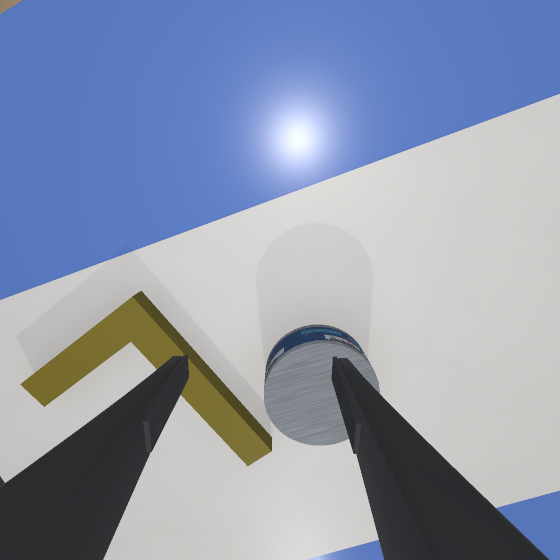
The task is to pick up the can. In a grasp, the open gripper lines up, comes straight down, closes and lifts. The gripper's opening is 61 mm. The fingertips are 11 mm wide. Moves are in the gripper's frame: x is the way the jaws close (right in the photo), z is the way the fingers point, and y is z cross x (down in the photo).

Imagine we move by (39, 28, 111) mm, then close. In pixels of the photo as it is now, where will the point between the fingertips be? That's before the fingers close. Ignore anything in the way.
(317, 328)

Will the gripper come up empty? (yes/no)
yes
